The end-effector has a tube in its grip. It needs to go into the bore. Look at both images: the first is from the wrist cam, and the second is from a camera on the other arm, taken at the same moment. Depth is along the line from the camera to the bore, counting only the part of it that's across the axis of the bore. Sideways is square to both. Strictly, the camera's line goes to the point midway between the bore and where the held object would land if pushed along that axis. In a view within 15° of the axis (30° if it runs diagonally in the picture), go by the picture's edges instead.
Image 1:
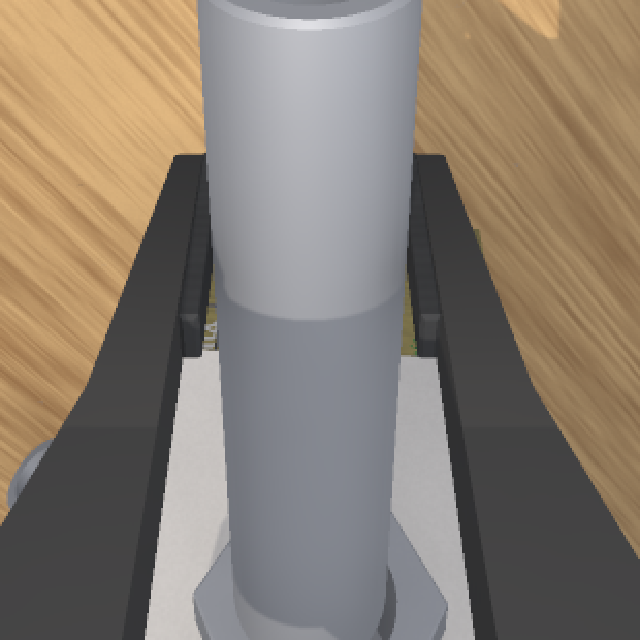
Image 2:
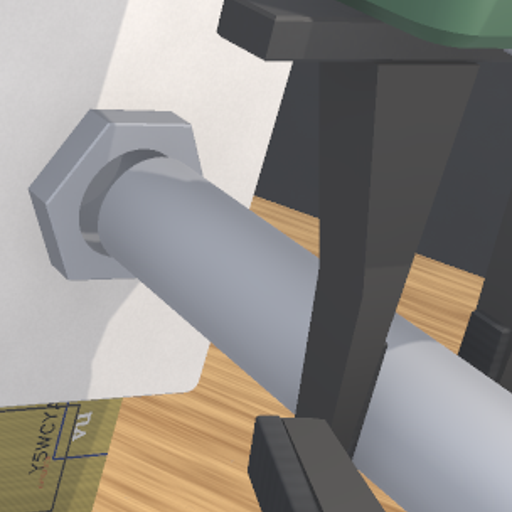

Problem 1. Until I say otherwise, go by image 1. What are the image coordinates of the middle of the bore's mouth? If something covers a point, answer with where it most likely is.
(319, 597)
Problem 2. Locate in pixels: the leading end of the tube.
(309, 584)
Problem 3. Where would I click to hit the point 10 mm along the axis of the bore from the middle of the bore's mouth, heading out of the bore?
(320, 559)
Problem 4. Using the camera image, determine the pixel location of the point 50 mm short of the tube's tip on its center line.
(309, 362)
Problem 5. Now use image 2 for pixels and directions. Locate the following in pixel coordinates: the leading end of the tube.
(148, 210)
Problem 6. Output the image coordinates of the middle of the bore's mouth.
(130, 203)
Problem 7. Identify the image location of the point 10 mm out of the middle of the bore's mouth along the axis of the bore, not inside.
(158, 225)
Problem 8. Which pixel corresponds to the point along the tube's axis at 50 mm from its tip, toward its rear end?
(310, 337)
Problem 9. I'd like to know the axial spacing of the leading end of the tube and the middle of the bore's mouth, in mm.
4 mm
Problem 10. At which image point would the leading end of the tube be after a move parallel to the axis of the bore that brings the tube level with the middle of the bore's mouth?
(137, 202)
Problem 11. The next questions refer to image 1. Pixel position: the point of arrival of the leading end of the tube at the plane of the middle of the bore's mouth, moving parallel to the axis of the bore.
(309, 599)
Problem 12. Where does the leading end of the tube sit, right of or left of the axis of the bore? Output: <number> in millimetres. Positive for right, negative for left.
-2
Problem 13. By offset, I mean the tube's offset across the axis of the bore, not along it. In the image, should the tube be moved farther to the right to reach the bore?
Yes
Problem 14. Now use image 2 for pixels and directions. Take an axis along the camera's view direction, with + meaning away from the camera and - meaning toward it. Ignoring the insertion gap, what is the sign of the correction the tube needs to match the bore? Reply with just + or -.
-
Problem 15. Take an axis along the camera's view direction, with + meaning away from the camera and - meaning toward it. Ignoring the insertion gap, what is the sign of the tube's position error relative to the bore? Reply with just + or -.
+
